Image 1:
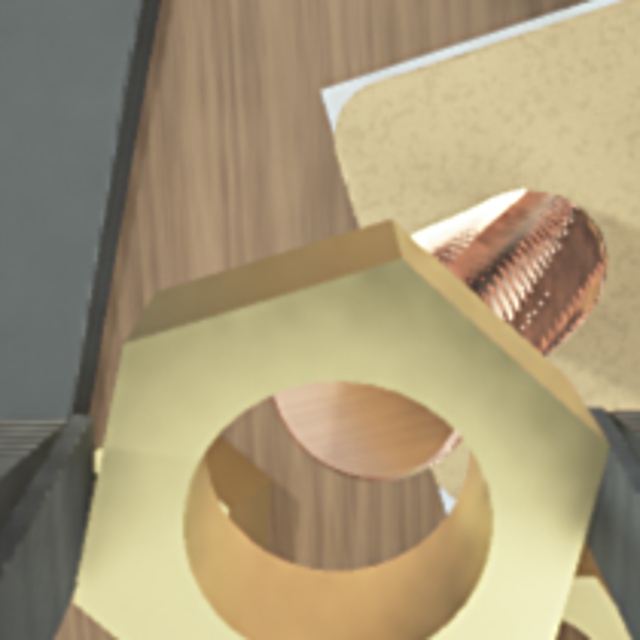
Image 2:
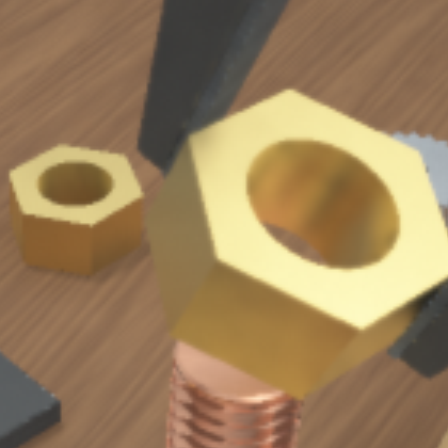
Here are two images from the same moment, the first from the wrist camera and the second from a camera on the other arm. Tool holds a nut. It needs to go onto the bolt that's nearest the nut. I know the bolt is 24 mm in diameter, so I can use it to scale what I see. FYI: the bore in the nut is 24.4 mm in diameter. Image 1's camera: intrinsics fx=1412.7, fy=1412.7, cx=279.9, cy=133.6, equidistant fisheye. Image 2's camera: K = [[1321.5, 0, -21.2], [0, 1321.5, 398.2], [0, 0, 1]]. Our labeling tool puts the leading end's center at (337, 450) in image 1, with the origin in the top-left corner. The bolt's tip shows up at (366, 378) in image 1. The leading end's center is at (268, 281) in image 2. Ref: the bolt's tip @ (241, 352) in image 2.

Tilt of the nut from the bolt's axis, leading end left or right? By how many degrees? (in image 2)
18° left
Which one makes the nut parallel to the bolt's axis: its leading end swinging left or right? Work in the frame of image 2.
right
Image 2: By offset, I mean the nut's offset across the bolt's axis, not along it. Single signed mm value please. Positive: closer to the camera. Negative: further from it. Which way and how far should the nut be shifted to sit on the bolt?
-3.6
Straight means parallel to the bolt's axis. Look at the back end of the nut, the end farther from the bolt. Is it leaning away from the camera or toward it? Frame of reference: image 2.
Toward it
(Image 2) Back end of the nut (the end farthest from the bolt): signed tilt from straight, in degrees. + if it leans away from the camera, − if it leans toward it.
-11°
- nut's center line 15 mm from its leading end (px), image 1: (337, 506)
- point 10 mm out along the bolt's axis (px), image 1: (331, 401)
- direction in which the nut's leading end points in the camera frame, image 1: [0.04, -0.09, 1.00]
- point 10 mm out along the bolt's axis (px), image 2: (247, 308)
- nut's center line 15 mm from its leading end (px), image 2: (308, 224)
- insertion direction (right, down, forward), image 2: [0.05, 0.71, 0.70]
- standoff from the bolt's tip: 19.3 mm
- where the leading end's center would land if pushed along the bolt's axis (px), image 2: (256, 368)
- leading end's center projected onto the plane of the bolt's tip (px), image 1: (403, 400)
